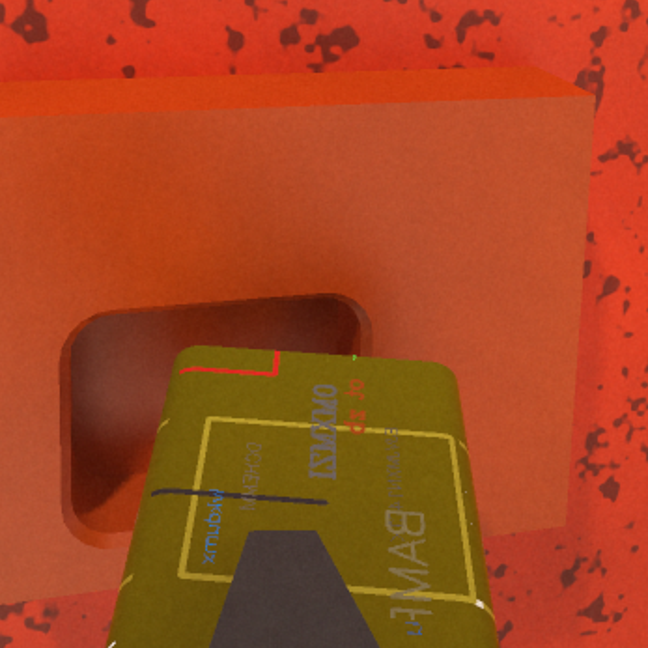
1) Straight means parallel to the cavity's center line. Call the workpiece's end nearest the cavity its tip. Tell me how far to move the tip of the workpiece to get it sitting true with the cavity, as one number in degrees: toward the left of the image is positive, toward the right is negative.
18°
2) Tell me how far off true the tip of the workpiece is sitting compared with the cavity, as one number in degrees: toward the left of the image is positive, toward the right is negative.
-18°
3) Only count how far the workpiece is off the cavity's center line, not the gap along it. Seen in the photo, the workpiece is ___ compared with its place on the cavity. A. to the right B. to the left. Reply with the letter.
A
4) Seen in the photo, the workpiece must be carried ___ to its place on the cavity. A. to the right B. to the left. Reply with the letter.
B
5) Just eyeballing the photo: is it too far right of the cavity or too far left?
It's too far right.
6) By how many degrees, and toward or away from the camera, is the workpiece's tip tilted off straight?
7 degrees, toward the camera.
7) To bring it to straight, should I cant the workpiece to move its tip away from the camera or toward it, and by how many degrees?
Tip away from the camera, 7°
